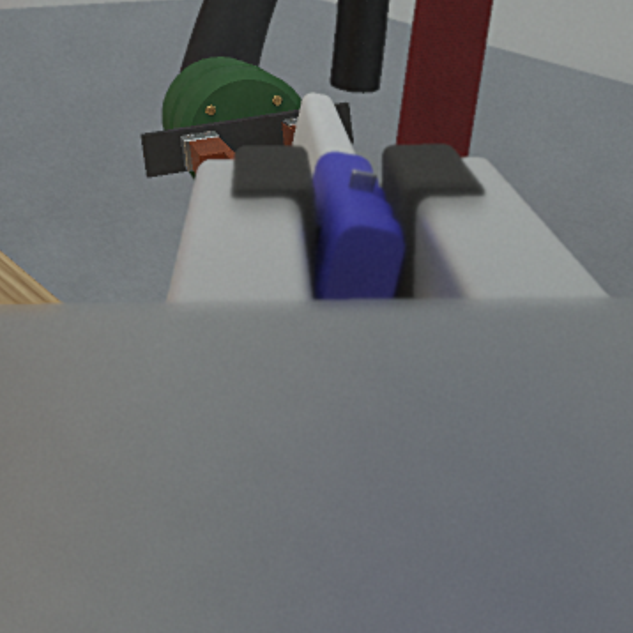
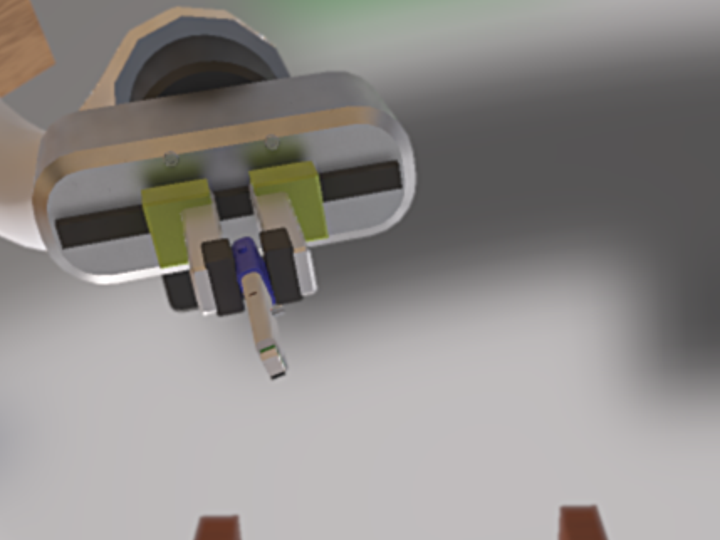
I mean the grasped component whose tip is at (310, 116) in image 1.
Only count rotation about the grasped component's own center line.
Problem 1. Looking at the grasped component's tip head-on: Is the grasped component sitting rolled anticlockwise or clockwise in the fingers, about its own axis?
anticlockwise
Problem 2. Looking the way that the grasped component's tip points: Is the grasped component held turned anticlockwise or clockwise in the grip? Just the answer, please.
clockwise
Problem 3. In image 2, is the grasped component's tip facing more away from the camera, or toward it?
toward
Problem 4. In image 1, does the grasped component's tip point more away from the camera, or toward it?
away
